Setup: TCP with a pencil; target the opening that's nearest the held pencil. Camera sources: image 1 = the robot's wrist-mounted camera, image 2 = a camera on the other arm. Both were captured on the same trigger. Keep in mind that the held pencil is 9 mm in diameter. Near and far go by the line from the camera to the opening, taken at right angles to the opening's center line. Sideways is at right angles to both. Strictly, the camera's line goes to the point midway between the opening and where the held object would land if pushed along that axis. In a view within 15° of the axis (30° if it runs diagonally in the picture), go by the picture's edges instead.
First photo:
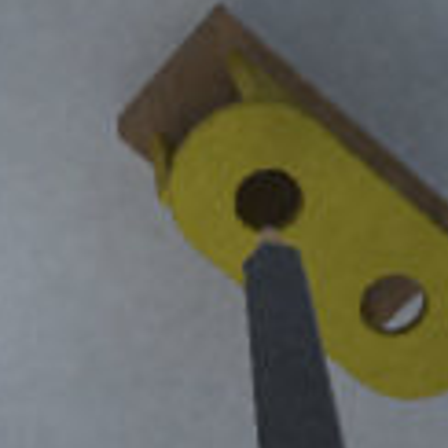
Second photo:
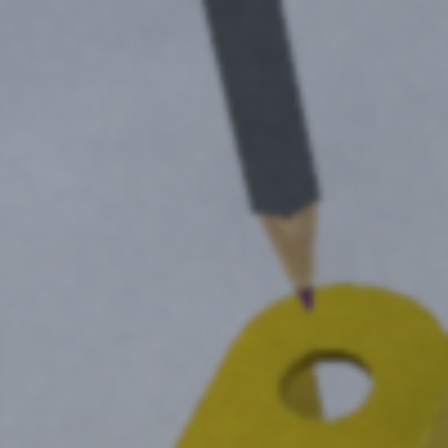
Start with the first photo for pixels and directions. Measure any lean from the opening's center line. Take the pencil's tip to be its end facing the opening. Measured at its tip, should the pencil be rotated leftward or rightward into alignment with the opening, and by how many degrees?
Leftward, 5°

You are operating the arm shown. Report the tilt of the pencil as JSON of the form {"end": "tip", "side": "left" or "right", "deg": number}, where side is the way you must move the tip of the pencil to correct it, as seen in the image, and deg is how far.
{"end": "tip", "side": "left", "deg": 5}

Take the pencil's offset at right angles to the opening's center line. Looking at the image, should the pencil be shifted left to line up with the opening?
No

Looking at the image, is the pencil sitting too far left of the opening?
Yes

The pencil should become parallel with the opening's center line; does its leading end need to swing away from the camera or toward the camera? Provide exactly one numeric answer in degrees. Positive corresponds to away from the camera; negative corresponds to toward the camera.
-2

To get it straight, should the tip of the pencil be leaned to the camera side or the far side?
Lean it 2° to the camera side.
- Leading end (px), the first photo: (268, 226)
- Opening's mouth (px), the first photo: (268, 201)
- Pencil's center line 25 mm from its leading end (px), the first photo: (278, 293)
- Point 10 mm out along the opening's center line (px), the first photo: (277, 223)
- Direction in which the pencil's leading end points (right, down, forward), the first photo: [0.11, -0.30, 0.95]
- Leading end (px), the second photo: (308, 308)
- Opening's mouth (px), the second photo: (325, 382)
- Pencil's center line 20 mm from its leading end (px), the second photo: (280, 174)
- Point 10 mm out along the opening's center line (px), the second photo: (314, 326)
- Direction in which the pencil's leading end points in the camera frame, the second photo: [0.09, 0.77, 0.63]
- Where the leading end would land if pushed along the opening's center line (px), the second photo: (321, 372)
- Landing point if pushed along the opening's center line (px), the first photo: (258, 201)
